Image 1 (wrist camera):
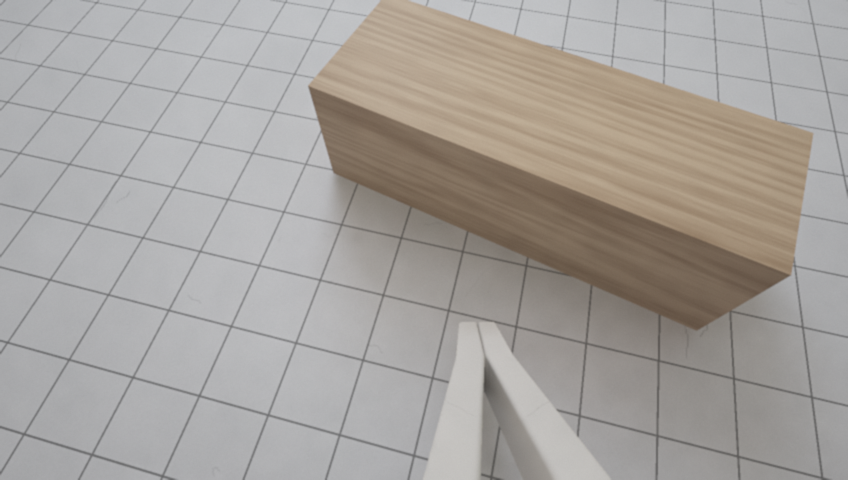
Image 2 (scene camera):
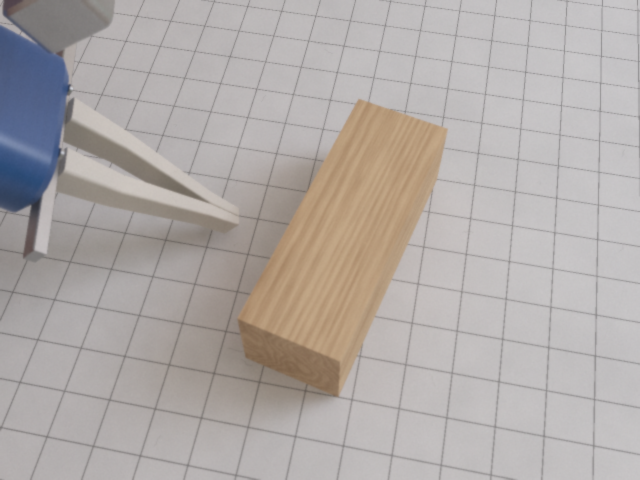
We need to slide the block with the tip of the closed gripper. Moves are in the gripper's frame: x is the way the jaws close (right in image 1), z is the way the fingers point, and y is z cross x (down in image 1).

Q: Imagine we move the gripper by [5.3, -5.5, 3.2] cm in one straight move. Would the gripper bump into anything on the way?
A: Yes.

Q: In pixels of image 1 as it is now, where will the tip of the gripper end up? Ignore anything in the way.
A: [637, 135]

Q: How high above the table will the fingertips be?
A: 2.6 cm

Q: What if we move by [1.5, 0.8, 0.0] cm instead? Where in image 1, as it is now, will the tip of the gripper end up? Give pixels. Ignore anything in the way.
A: [529, 365]
